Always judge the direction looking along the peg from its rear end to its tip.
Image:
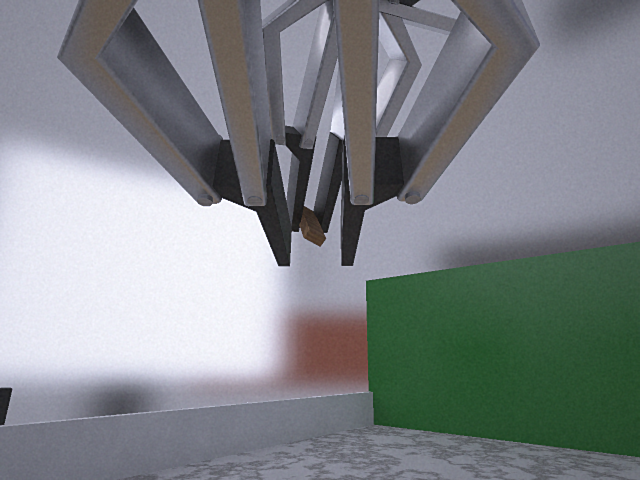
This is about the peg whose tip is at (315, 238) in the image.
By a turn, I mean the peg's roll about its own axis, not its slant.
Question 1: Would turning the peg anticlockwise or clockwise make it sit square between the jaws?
clockwise

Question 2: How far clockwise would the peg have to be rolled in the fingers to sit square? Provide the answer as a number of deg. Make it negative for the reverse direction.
+24
